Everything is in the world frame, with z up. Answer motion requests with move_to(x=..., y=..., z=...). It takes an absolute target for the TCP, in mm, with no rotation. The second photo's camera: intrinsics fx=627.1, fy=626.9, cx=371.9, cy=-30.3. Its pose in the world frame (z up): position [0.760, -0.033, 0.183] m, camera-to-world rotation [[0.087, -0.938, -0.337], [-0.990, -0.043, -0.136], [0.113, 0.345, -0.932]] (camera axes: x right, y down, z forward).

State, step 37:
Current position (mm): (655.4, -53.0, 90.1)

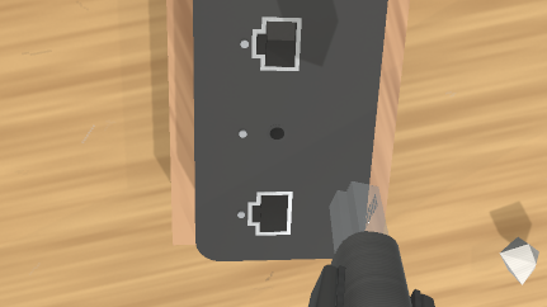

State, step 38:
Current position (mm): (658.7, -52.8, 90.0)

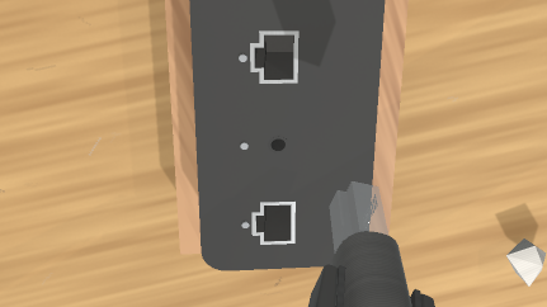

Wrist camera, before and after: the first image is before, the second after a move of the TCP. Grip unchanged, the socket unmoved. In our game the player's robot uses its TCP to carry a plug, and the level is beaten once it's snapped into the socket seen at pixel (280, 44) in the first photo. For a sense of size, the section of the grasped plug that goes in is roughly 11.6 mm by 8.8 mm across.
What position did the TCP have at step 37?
(655.4, -53.0, 90.1)

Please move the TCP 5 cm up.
move_to(x=658.7, y=-52.8, z=140.0)
